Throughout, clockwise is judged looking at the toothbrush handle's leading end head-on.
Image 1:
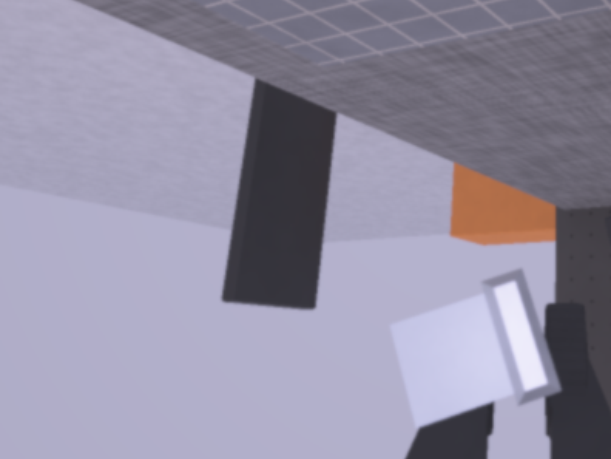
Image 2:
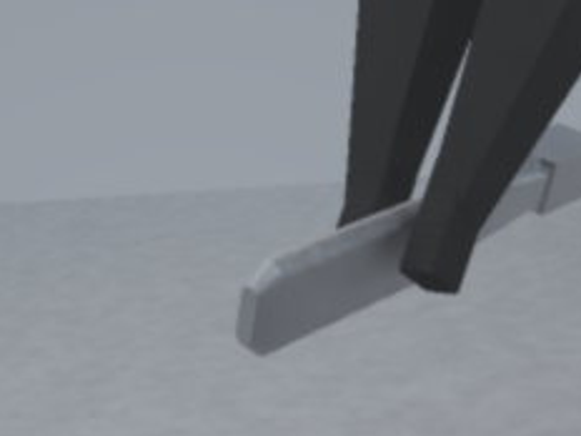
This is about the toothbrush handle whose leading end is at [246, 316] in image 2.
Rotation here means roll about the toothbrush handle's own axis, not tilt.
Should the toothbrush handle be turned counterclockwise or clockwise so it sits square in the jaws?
Counterclockwise
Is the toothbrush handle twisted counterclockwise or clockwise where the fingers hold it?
Clockwise
